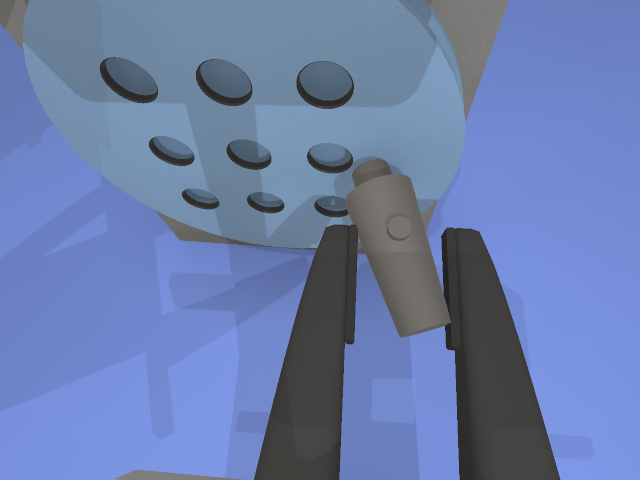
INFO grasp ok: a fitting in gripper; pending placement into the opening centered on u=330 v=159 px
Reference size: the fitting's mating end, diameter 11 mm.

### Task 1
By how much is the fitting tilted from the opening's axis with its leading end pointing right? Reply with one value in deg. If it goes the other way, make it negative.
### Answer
-21
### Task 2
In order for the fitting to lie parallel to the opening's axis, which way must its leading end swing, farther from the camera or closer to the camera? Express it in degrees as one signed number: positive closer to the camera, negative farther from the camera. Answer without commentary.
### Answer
-7
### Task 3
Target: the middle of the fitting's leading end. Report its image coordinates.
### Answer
[369, 169]
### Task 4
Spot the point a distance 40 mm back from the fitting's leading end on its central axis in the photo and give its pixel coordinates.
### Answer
[416, 304]
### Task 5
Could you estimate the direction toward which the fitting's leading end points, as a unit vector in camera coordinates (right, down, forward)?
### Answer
[-0.25, -0.91, 0.34]
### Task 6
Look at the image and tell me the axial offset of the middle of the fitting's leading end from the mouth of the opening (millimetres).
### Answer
2.3 mm
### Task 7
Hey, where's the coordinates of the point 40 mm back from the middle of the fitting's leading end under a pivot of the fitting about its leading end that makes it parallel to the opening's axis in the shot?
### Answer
[360, 303]
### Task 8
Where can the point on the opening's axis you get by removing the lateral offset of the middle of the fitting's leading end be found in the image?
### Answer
[329, 165]
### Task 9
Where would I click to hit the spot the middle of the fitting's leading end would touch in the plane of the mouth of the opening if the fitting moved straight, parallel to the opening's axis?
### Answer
[370, 163]
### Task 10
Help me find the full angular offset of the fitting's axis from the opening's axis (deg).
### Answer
22°
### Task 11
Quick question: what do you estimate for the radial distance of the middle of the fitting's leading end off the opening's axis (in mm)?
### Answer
11.7 mm
